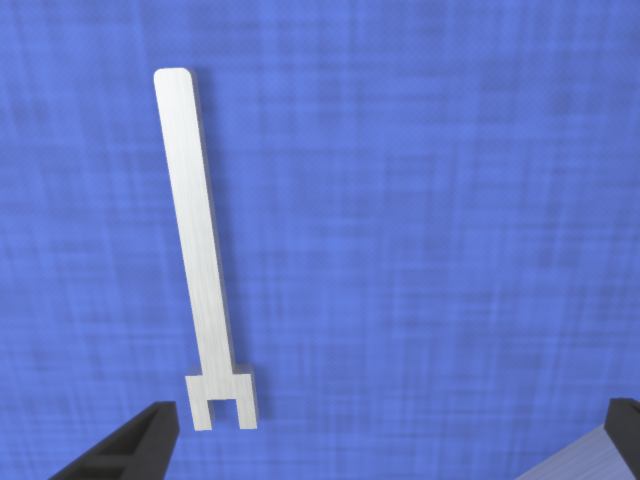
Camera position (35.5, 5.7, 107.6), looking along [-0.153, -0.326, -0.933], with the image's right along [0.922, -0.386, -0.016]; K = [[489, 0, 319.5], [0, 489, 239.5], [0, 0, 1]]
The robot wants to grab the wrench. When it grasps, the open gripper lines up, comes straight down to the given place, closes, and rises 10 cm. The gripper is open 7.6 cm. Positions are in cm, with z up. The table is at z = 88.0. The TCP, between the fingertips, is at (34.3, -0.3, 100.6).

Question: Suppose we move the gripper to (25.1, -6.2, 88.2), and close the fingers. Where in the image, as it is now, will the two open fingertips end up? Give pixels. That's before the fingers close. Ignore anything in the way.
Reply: (143, 386) and (301, 384)

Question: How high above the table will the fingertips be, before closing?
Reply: 0.2 cm

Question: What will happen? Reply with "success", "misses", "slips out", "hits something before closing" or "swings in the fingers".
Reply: success

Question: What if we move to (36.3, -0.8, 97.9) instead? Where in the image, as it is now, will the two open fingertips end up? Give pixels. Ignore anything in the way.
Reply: (301, 325) and (639, 322)

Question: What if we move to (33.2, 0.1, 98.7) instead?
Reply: (152, 355) and (507, 352)
